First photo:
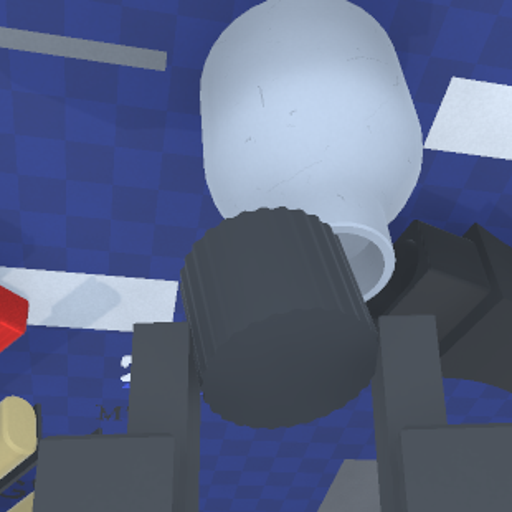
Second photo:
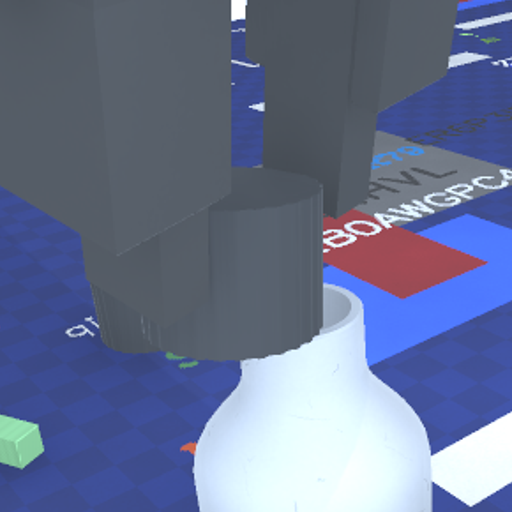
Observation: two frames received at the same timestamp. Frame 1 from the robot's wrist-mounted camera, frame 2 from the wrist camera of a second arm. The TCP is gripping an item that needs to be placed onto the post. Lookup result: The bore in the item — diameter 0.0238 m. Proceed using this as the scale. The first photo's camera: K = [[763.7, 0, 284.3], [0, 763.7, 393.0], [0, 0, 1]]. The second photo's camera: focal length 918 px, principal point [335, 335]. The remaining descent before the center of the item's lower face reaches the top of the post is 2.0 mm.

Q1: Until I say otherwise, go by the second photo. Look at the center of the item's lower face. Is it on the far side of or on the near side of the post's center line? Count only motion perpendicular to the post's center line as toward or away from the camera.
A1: near side
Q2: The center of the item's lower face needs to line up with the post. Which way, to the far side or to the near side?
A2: far side
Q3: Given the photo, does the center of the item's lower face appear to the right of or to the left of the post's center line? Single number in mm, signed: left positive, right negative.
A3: 11.2
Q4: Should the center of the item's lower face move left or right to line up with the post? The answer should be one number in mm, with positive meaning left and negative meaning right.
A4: -11.2
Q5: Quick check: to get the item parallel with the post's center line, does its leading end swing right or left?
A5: right
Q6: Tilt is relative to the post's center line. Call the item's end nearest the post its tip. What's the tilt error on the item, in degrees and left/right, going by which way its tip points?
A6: 4° left
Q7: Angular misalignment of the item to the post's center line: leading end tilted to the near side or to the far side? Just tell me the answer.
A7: near side
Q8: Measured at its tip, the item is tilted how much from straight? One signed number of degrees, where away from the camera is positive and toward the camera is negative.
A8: -6°
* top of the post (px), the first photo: [334, 271]
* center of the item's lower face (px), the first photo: [262, 274]
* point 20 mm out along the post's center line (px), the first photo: [351, 357]
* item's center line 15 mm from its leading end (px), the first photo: [281, 336]
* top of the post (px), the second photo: [298, 308]
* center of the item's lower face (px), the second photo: [233, 324]
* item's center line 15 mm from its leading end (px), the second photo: [229, 236]
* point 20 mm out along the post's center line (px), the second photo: [289, 199]
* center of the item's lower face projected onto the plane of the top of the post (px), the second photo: [234, 335]
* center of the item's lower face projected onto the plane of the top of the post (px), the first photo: [261, 266]
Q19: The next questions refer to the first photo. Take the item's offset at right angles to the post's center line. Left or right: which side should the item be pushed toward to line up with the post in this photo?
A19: right
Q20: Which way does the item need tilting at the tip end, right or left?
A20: Right
